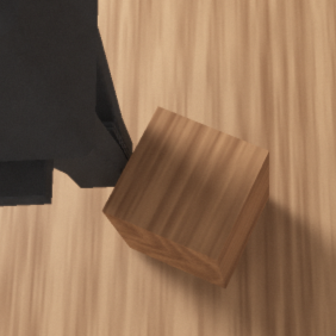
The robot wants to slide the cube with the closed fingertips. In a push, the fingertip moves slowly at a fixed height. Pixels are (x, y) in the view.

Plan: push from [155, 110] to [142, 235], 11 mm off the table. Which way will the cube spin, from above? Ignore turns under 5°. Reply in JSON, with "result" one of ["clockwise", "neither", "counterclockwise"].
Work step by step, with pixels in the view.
In the view, it goes mostly down.
The center of mass is at [193, 203]. Projected to the push's height, it's at [197, 214].
The push's line passes left of the center of mass.
Pushing down, left of the center of mass, turns it counterclockwise.
Answer: {"result": "counterclockwise"}
